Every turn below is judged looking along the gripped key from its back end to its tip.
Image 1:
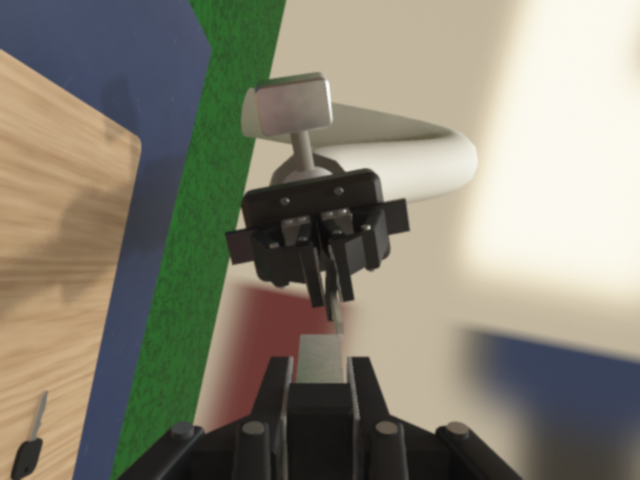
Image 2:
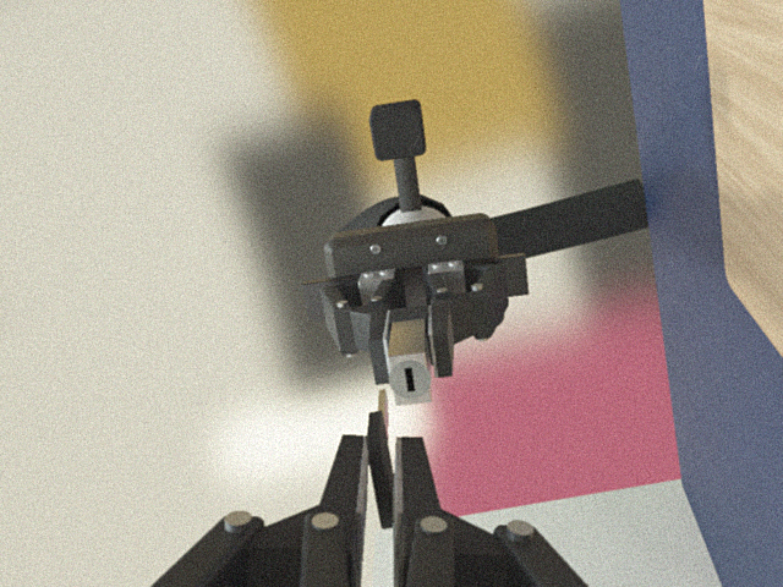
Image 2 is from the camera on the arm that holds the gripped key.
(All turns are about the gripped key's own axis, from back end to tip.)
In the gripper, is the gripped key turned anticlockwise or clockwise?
anticlockwise
